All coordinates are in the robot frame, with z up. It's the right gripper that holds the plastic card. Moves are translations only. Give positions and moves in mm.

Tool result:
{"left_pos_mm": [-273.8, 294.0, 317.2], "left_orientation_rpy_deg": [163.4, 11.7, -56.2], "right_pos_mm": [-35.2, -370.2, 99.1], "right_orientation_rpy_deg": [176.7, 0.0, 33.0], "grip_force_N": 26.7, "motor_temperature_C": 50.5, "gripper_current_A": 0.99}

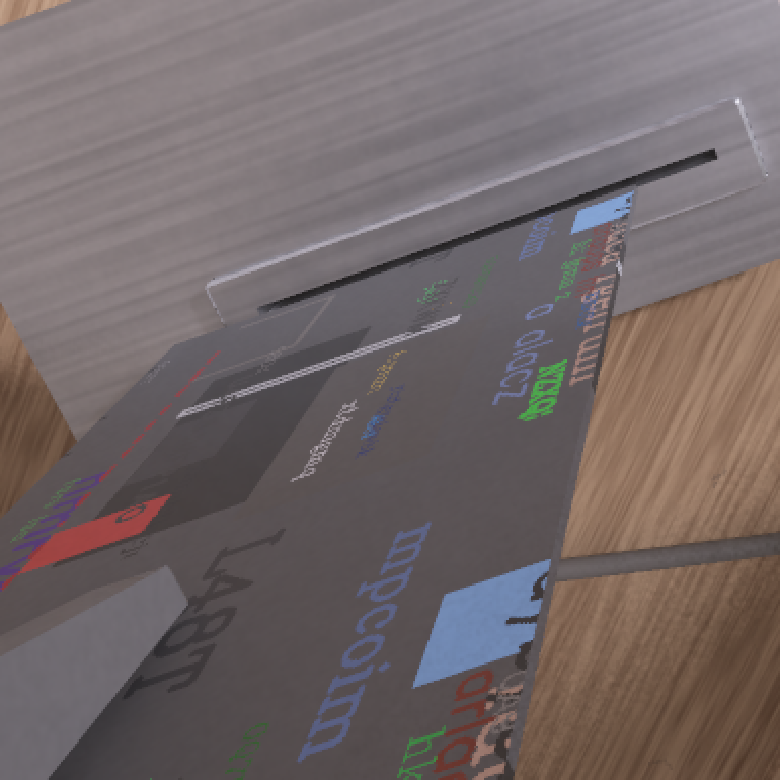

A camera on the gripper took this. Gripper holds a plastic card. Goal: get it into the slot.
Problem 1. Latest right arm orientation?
[176.7, 0.0, 33.0]
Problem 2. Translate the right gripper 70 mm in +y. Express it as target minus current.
[0.0, 70.0, 0.0]
